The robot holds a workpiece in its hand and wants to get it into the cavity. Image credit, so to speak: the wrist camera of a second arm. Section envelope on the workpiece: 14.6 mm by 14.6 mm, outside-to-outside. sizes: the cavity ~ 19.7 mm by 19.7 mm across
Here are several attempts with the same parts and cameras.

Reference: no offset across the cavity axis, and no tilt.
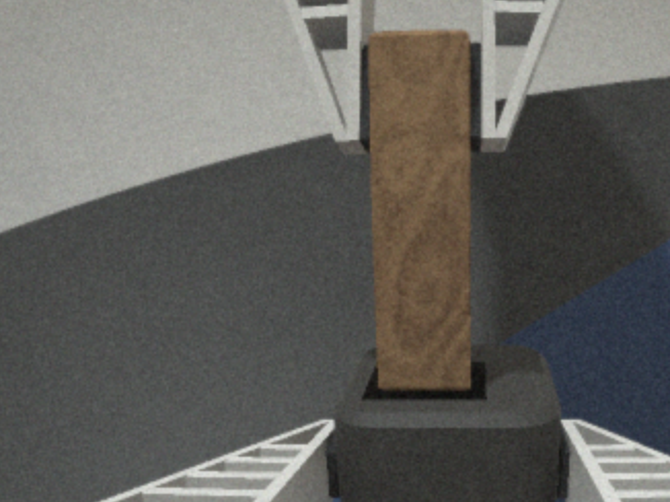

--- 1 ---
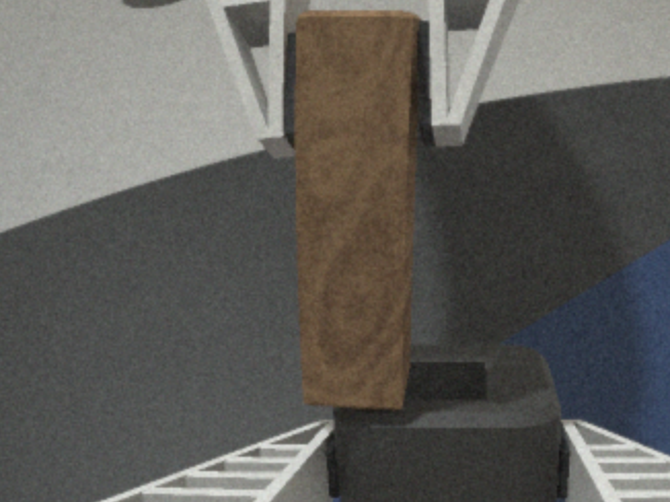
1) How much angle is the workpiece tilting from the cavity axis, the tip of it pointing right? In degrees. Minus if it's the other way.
-3
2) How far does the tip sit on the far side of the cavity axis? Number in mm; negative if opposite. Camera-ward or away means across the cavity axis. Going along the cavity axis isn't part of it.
-9

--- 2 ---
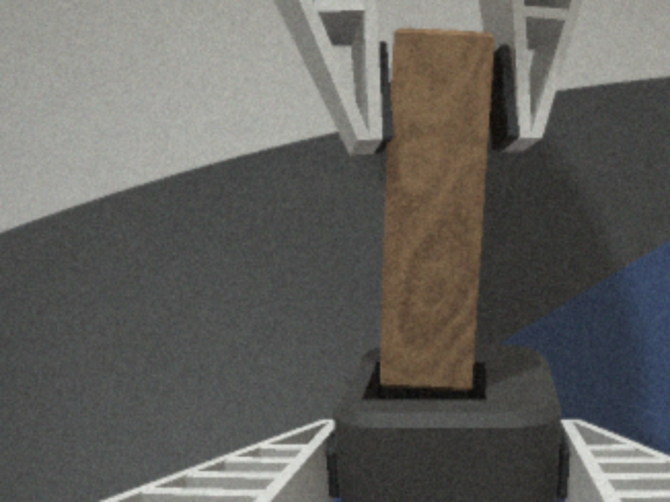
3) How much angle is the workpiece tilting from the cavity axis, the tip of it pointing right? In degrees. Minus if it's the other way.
-4
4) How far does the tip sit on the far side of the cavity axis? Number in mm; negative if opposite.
0

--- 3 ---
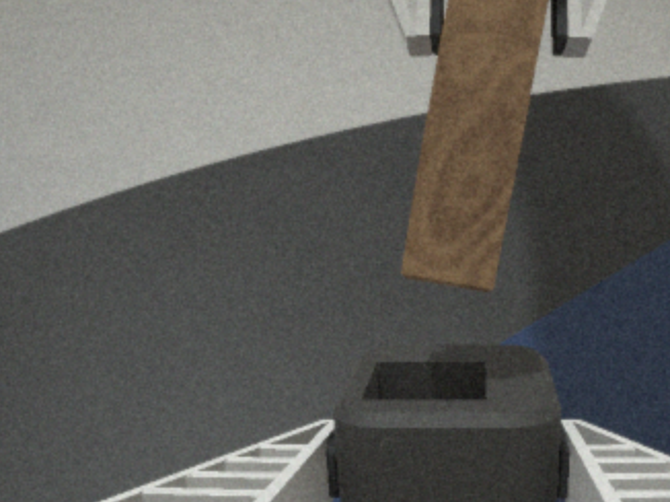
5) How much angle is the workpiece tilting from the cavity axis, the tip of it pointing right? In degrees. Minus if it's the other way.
-10
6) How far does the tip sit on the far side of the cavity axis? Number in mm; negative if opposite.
3

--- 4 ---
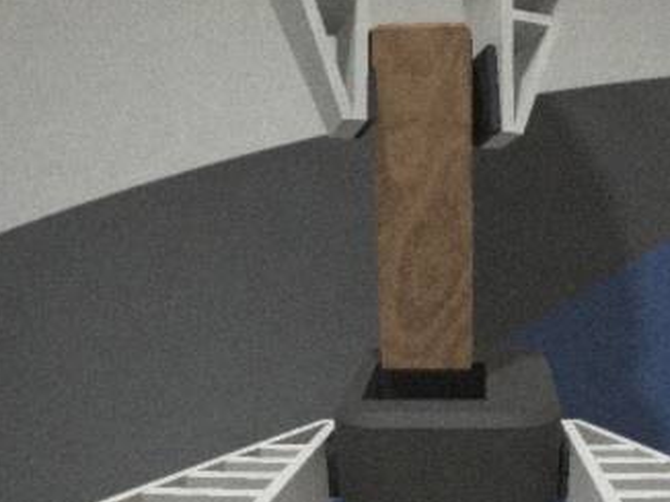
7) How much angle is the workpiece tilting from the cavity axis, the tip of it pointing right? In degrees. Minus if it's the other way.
0
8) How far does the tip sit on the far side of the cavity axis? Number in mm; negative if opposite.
5

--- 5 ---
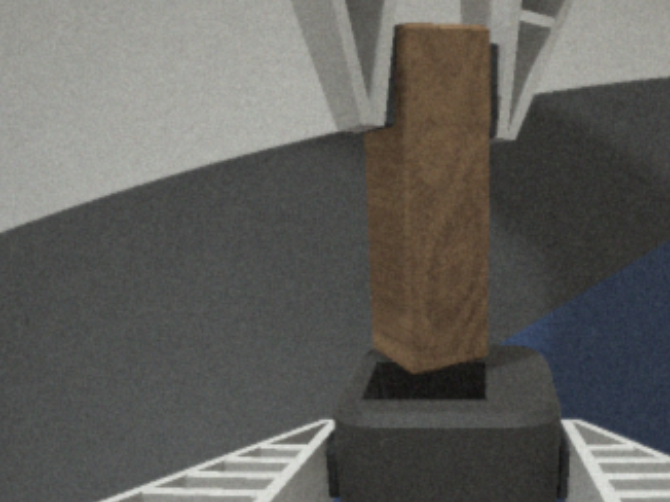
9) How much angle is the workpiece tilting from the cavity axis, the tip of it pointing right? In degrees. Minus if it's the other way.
0
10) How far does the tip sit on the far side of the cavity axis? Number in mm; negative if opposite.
6

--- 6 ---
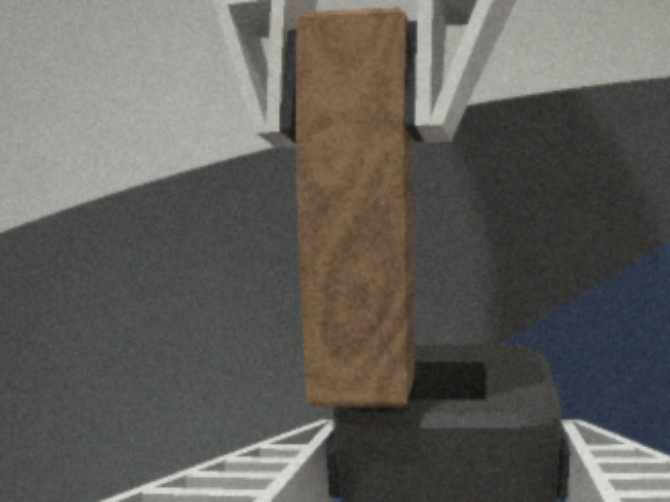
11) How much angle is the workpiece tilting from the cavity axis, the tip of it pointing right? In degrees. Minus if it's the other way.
-1
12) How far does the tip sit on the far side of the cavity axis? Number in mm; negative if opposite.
-11
